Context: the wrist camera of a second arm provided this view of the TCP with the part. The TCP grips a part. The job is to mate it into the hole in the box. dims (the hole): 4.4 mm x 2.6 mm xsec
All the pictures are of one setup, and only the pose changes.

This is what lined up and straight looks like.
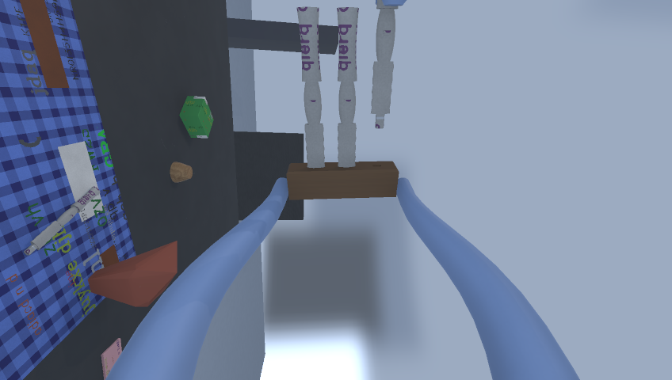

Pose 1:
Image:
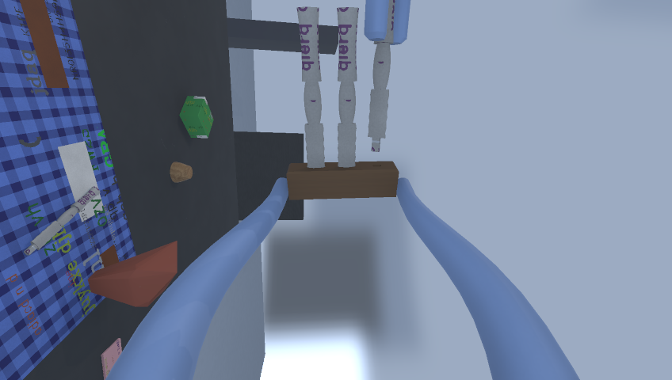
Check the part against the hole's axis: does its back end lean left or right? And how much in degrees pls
Right, 1°
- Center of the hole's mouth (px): (376, 165)
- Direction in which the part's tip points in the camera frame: [-0.03, 0.94, 0.33]
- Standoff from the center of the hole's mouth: 8.5 mm

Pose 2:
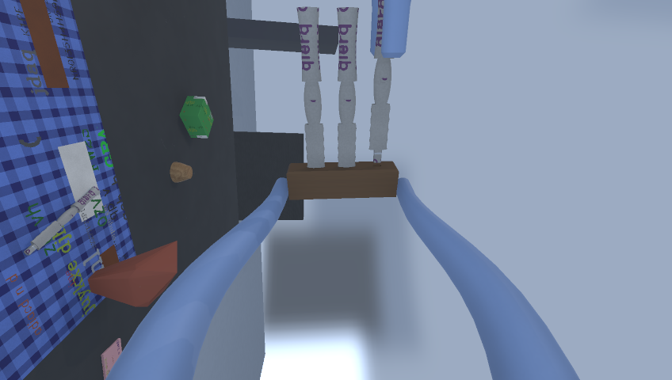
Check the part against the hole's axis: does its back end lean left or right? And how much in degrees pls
0°
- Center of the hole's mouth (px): (376, 165)
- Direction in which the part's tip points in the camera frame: [0.00, 0.88, 0.48]
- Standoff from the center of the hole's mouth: 2.0 mm

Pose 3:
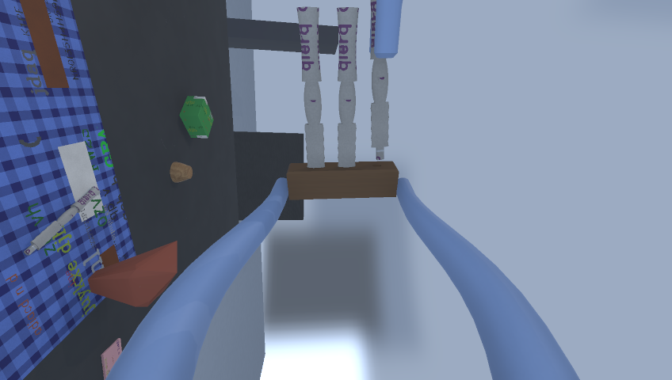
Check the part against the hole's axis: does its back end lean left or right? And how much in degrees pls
Left, 4°
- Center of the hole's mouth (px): (376, 165)
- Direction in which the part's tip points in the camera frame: [0.06, 0.89, 0.46]
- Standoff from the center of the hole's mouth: 1.8 mm

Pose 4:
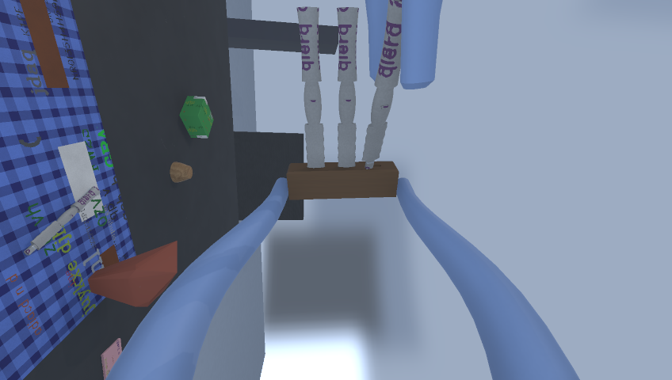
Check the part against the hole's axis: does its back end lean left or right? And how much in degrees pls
Right, 6°
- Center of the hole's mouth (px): (376, 165)
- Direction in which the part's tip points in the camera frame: [-0.05, 0.55, 0.84]
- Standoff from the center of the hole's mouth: 0.8 mm

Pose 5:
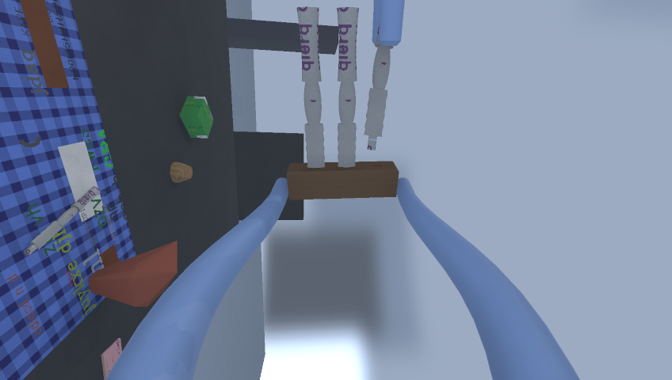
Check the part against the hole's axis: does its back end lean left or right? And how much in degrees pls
Right, 4°
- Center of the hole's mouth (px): (376, 165)
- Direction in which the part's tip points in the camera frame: [-0.10, 0.98, 0.19]
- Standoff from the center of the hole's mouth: 9.0 mm

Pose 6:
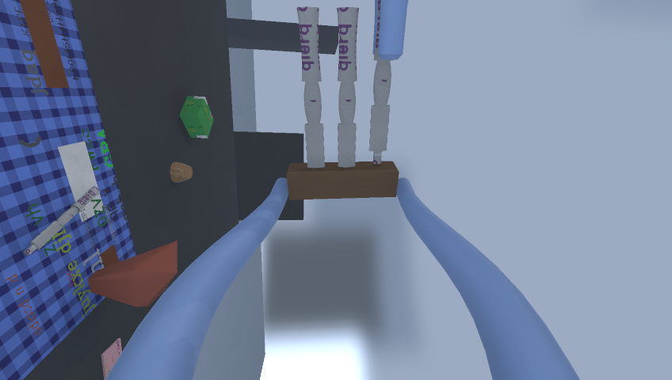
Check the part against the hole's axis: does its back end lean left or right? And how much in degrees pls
0°
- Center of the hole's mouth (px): (376, 165)
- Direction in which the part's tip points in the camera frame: [0.00, 0.88, 0.48]
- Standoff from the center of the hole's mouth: 1.3 mm

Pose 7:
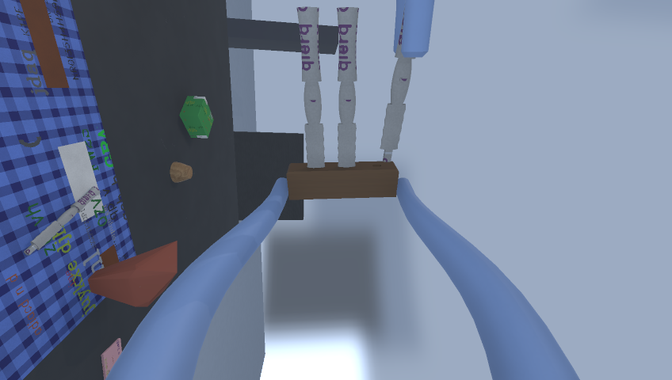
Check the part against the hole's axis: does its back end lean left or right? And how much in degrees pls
Right, 5°
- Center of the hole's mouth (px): (376, 165)
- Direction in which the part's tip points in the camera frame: [-0.06, 0.82, 0.57]
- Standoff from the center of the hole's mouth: 3.0 mm
